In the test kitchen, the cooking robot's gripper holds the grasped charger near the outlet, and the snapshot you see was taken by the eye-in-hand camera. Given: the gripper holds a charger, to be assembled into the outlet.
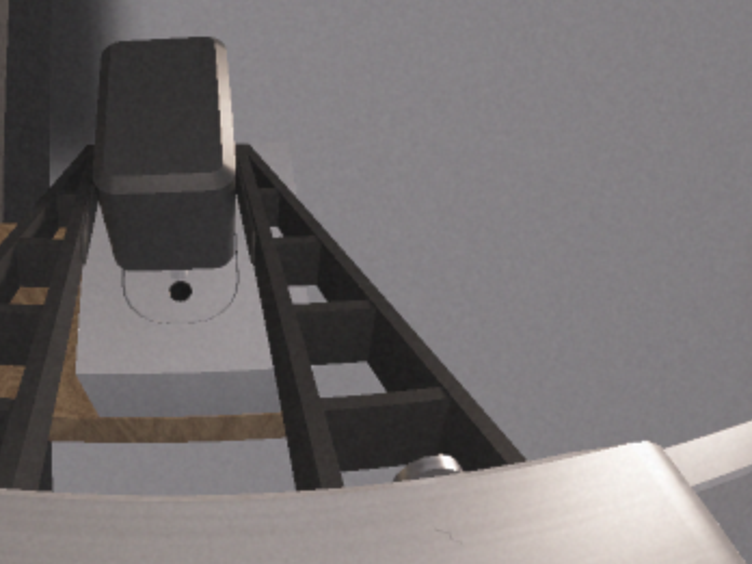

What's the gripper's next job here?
It's lined up and straight, so slide it straight in.
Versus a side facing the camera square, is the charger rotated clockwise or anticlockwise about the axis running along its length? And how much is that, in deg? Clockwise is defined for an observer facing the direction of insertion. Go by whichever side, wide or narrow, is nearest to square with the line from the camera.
5° clockwise
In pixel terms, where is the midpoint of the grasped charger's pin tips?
(178, 238)
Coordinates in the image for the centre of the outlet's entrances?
(180, 257)
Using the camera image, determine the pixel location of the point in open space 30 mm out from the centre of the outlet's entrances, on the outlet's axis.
(173, 196)
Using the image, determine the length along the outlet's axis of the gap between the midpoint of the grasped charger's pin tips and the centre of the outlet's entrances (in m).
0.010
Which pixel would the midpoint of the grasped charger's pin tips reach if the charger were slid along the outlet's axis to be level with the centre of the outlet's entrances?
(180, 257)
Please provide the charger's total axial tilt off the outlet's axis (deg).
0
